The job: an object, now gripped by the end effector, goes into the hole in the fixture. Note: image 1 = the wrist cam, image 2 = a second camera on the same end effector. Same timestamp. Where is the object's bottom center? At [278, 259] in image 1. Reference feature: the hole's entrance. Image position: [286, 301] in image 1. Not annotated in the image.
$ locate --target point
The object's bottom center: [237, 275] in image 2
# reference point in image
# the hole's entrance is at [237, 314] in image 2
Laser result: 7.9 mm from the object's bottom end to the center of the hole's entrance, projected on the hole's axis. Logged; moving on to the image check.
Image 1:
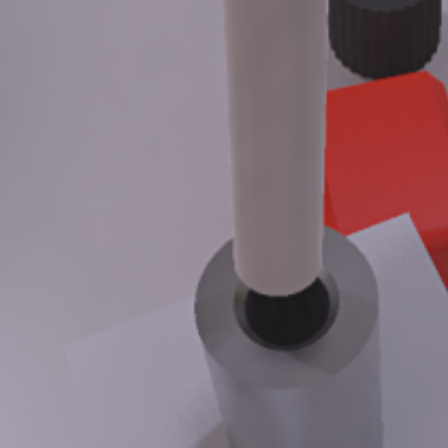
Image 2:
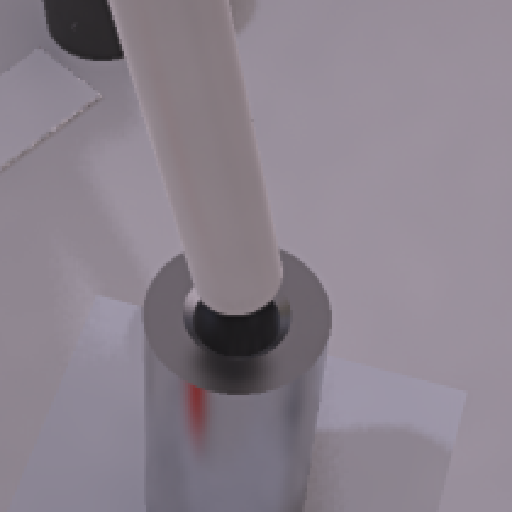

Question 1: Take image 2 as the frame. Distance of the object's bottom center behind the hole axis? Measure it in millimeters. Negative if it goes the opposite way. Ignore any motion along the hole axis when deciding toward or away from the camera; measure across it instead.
-1
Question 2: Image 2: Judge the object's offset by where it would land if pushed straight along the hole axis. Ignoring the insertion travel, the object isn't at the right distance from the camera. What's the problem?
It's too close to the camera.
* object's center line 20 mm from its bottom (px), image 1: [276, 122]
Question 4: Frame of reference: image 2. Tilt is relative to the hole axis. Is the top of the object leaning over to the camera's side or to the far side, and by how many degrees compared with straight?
To the camera's side, 7 degrees.
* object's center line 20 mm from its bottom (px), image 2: [209, 161]
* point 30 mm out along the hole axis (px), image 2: [250, 116]
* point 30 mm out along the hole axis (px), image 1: [264, 151]
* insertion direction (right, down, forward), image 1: [0.00, 0.57, 0.82]
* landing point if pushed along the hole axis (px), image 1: [283, 294]
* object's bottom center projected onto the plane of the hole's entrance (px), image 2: [234, 320]
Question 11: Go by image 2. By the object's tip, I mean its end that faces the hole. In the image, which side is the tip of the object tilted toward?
Right
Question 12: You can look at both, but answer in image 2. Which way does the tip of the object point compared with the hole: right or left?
Right
